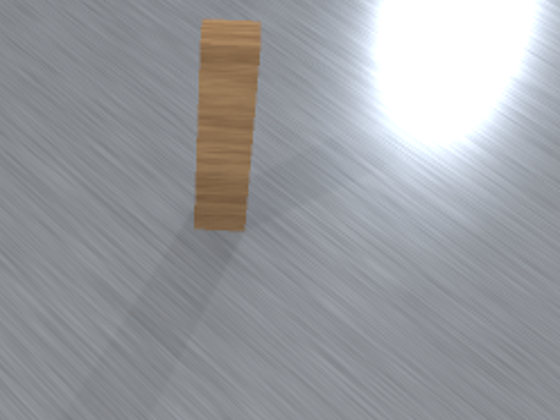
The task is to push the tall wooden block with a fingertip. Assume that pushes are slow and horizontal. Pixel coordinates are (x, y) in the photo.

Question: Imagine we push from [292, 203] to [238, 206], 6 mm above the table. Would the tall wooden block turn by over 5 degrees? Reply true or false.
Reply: false
